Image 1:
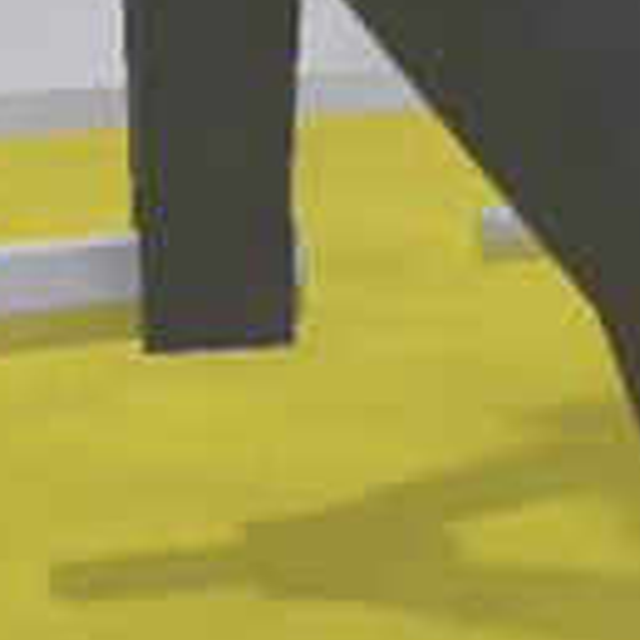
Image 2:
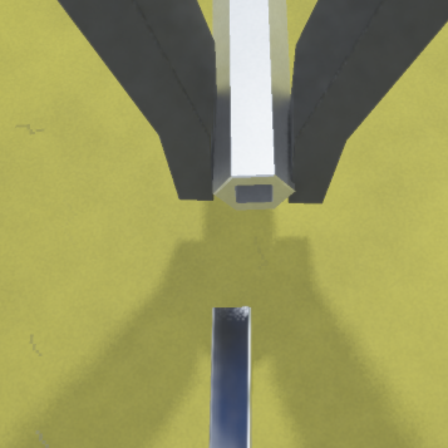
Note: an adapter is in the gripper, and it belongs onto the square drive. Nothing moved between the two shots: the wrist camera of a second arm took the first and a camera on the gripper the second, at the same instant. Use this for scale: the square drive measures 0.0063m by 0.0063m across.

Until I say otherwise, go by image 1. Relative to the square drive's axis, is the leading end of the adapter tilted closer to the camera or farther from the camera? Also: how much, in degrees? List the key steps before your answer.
If it were straight, the adapter would be seen about 82° from end-on
It's seen about 81° from end-on
Its back end leans 82 - 81 = 1° closer to the camera, so its leading end points farther from the camera
Answer: 1° farther

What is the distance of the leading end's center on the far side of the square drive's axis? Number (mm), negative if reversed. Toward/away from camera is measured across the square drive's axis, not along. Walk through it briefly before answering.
Image 1: leading end at (297, 267), square drive at (478, 235)
Image 2: leading end at (254, 193), square drive at (232, 313)
Let g be the gap along the axis, d the offset away from image 1's camera, and s the offset downward in image 1
s ≈ 2.6 mm
In image 1 it looks 24.2 mm out along the axis: 0.98 g + 0.22 d = 24.2
In image 2 it looks 3.5 mm across the axis (right is positive): 0.99 d - 0.15 s = 3.5
Solving: g = 23.8 mm, d = 3.9 mm
Answer: 3.9
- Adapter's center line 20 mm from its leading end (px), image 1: (147, 283)
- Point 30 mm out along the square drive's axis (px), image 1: (254, 250)
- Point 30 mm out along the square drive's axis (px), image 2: (235, 155)
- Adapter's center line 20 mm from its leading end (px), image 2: (251, 101)
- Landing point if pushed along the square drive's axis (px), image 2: (253, 320)
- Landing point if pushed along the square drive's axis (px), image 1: (472, 255)

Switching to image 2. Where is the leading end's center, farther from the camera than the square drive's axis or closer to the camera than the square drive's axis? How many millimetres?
3.2 mm farther
